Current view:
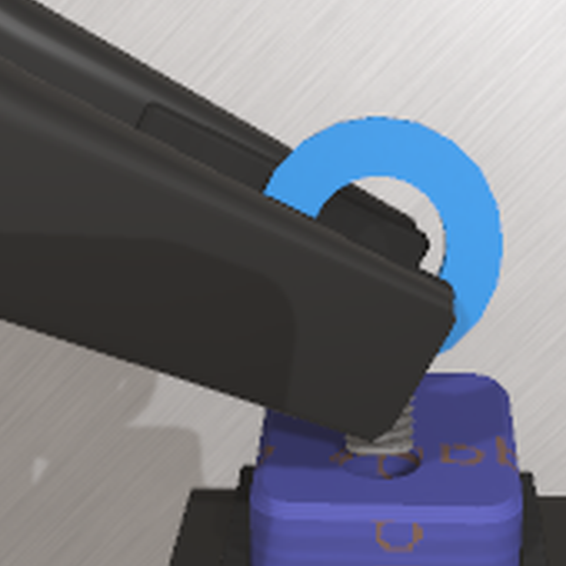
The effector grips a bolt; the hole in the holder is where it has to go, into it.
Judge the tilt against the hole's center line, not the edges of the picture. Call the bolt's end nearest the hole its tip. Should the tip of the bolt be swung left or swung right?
It should be swung left.

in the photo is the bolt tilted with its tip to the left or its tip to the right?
right

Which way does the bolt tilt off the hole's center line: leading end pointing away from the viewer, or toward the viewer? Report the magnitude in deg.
Toward, 13°

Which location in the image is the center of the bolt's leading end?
(379, 448)

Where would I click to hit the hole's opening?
(379, 461)

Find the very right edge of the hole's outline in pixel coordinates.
(421, 461)

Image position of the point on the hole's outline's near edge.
(379, 479)

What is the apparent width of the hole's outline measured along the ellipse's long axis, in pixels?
83 px

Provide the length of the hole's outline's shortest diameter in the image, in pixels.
35 px

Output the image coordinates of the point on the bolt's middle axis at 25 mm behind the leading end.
(377, 144)

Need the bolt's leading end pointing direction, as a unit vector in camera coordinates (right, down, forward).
[0.01, 0.96, 0.29]

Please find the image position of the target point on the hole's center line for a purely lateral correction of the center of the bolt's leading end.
(380, 447)

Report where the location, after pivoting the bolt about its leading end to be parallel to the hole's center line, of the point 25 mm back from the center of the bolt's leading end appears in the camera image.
(385, 156)
